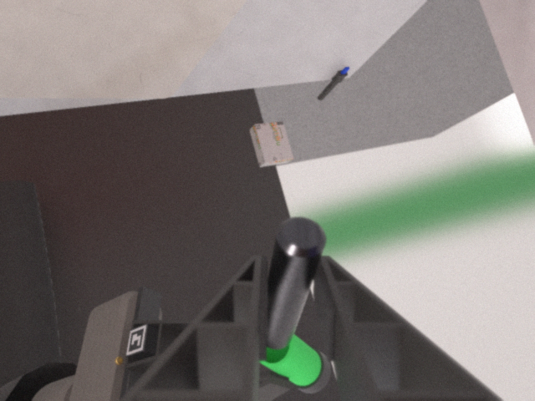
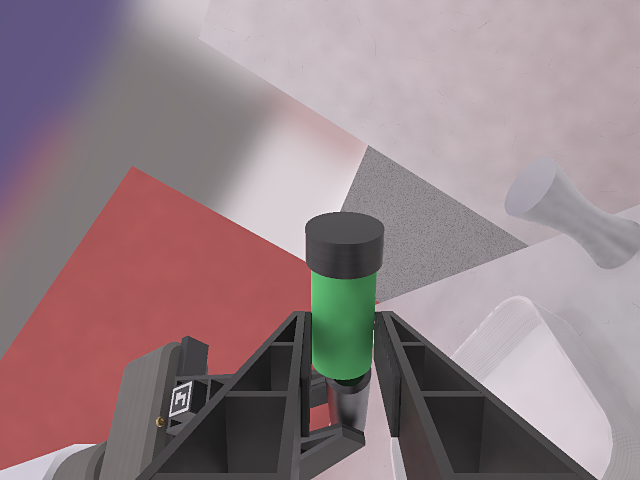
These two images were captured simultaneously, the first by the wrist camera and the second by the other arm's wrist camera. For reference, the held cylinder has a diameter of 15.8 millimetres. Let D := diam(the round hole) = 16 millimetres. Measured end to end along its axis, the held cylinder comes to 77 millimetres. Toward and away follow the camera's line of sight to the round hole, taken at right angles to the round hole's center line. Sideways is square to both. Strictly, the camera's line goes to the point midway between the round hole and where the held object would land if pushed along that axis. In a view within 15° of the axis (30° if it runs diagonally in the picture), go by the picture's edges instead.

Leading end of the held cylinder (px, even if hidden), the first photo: (274, 333)
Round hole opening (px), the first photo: (273, 345)
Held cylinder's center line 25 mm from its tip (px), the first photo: (281, 308)
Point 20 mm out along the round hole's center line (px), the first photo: (253, 331)
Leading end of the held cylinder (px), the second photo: (347, 368)
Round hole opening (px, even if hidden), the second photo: (341, 359)
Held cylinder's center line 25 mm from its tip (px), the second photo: (347, 391)
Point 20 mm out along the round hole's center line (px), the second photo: (340, 407)
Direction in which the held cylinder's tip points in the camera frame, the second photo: [-0.05, -0.54, -0.84]
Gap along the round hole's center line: 0.7 cm
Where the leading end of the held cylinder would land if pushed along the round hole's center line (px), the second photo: (348, 351)
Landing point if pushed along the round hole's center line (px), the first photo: (281, 338)

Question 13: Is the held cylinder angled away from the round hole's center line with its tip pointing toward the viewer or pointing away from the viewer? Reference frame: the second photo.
Toward

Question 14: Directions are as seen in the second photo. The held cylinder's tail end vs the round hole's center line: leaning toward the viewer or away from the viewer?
Away

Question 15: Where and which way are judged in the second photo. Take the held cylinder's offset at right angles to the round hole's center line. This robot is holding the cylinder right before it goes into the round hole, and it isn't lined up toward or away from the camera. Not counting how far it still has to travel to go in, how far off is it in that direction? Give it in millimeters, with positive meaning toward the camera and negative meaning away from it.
-4 mm

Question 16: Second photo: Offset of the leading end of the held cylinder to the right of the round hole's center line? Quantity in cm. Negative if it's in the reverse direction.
0.2

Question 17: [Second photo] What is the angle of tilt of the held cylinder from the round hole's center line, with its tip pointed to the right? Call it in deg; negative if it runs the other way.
-1

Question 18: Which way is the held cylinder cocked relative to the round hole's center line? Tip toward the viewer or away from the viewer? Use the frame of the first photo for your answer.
Away
